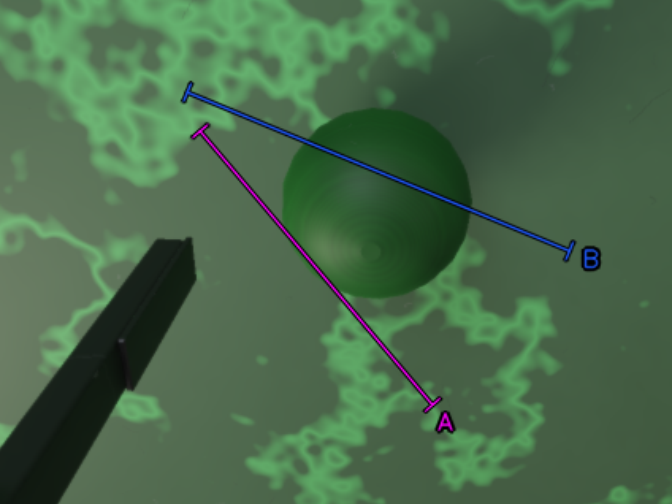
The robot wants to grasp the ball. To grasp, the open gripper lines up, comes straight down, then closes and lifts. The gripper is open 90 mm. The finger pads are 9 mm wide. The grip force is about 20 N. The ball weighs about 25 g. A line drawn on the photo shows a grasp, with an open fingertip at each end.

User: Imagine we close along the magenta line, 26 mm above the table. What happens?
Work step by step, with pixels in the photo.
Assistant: Open fingertips: [200, 131] and [432, 404]
Way in: clear.
The fingers overlap it by 10 mm from their tips.
They only catch its edge, so the first finger pushes it aside.
Answer: A finger catches its edge, and pushes it aside.
